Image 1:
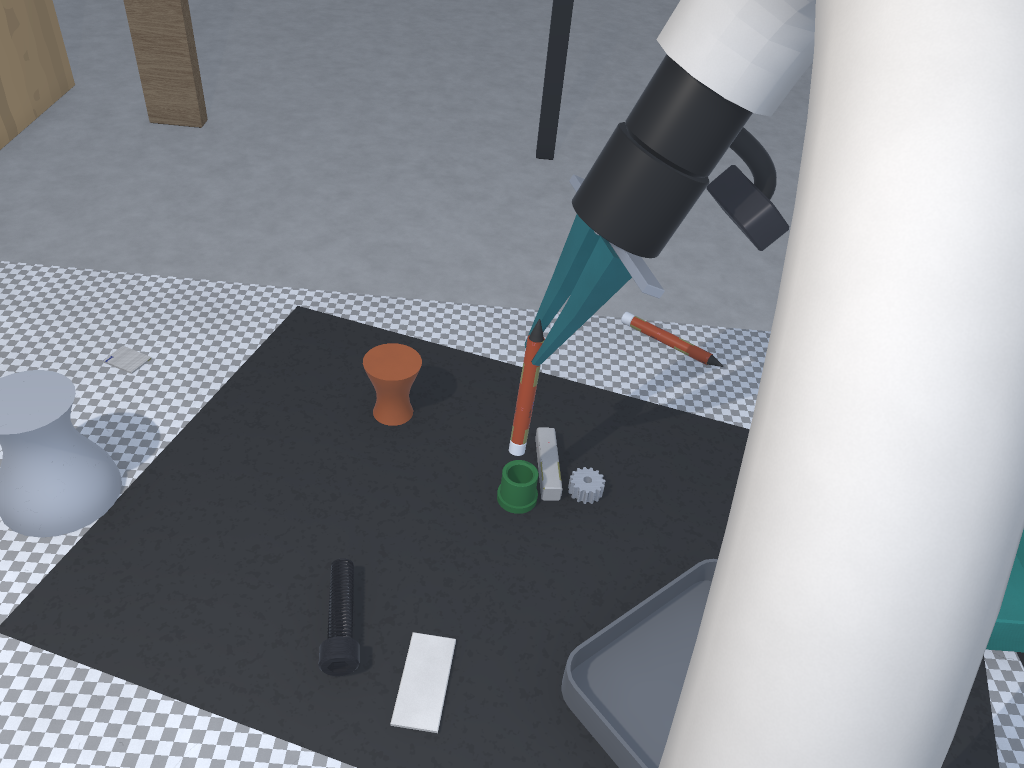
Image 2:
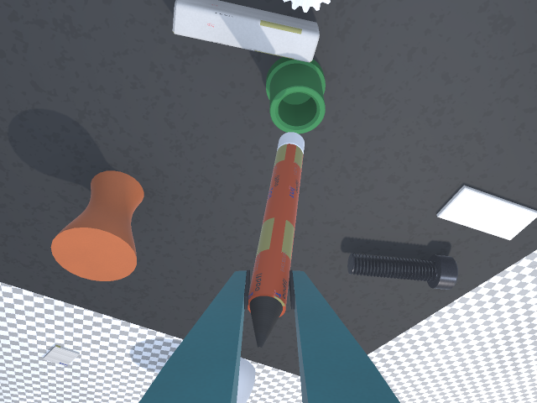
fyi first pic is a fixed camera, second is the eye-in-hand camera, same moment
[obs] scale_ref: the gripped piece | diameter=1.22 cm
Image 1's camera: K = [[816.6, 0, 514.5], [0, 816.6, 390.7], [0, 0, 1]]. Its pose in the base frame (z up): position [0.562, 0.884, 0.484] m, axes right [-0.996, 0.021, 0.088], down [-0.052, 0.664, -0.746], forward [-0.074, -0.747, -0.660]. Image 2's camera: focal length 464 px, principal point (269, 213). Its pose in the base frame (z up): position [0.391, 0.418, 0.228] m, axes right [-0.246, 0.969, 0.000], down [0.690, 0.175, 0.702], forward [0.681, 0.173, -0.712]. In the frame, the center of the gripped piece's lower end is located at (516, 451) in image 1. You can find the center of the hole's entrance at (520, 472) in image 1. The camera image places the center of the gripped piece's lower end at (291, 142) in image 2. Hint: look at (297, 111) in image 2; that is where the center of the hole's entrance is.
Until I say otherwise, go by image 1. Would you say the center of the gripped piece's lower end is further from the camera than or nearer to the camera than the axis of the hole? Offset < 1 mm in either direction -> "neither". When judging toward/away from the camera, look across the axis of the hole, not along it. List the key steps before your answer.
Image 1: leading end at (516, 451), hole at (520, 472)
Image 2: leading end at (291, 142), hole at (297, 111)
Let g be the gap along the axis, d the offset away from image 1's camera, and s the offset to the right in image 1
s ≈ -5.0 mm
In image 1 it looks 15.1 mm out along the axis: 0.68 g + 0.73 d = 15.1
In image 2 it looks 13.9 mm out along the axis: 0.54 g - 0.39 d - 0.75 s = 13.9
Solving: g = 20.2 mm, d = 1.9 mm
=> further

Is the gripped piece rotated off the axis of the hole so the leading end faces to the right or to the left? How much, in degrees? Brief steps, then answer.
Leading end at (516, 451)
50 mm back along its center line: (526, 396)
If it were straight, that would be at (522, 402)
The difference has a component of 2.5 px to the right
At about 1.41 px/mm, that's 2.5 / 1.41 = 1.8 mm
Its rear end leans asin(1.8 / 50) = 2° that way, so its leading end points to the left
=> left, 2°

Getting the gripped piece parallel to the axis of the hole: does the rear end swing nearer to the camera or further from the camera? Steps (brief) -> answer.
Leading end at (516, 451)
50 mm back along its center line: (526, 396)
If it were straight, that would be at (522, 402)
The difference has a component of 6.6 px further from the camera
At about 0.94 px/mm, that's 6.6 / 0.94 = 7.0 mm
Its rear end leans asin(7.0 / 50) = 8° that way, so its leading end points nearer to the camera
=> nearer

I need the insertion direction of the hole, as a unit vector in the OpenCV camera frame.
[-0.09, 0.75, 0.66]

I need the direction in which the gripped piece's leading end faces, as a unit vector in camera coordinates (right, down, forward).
[-0.14, 0.82, 0.55]

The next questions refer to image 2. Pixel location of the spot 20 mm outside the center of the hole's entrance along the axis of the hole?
(299, 134)

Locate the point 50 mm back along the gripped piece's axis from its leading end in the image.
(281, 209)

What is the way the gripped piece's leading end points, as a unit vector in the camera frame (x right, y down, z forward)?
[0.12, -0.64, 0.76]

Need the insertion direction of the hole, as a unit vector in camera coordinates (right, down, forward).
[0.00, -0.70, 0.71]

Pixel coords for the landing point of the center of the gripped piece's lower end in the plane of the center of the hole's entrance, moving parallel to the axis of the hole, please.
(290, 118)

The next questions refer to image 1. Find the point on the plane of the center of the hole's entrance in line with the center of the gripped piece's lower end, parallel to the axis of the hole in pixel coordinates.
(514, 470)

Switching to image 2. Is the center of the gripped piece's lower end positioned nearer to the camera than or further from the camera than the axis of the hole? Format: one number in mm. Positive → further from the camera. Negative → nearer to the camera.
3.7
